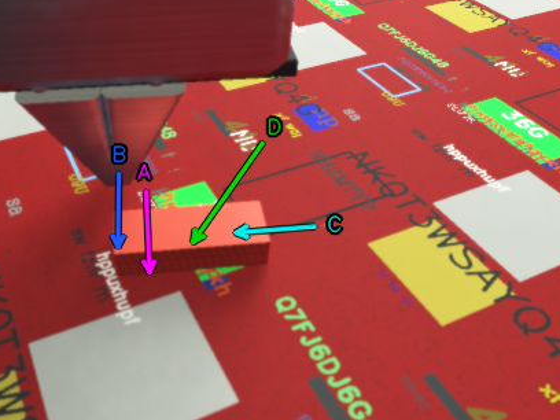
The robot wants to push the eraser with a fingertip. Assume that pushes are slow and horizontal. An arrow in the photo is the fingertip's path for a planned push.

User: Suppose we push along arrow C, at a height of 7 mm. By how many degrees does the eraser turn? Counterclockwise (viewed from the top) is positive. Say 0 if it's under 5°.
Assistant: 0
